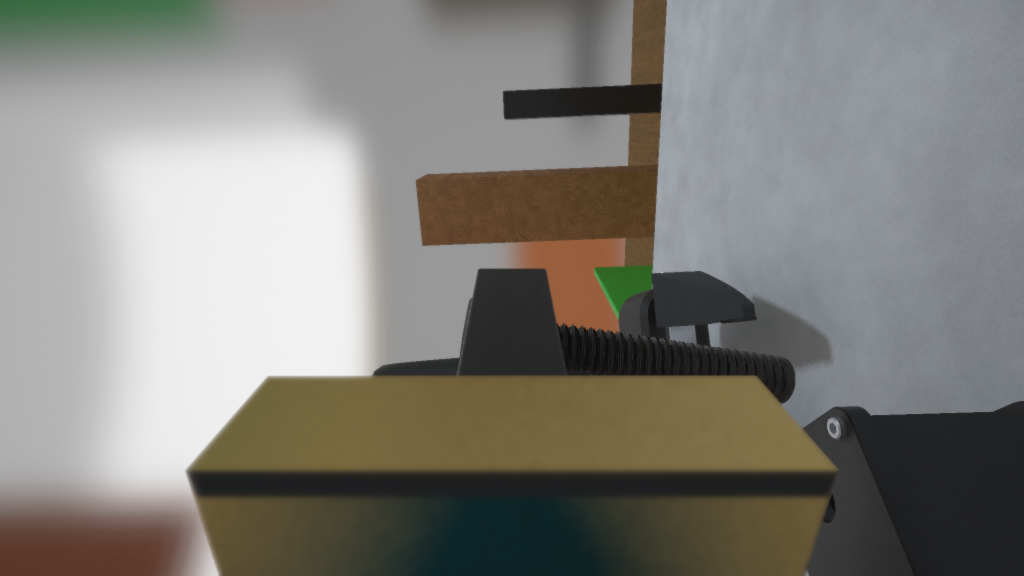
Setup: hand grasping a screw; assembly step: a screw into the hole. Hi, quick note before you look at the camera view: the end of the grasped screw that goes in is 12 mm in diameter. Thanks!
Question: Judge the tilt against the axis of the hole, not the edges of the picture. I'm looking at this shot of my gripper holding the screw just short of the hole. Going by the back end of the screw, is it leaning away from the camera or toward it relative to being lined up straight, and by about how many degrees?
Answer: Toward the camera, 7°
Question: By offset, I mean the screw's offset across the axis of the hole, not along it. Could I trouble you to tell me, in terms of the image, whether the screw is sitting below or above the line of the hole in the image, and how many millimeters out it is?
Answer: Above, 29 mm
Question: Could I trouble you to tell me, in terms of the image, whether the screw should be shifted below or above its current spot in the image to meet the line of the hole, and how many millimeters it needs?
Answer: Below, 29 mm
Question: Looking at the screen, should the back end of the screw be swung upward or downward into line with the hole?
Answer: downward
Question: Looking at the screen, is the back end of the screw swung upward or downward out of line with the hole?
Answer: upward
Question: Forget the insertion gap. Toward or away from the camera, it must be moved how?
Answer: Away from the camera
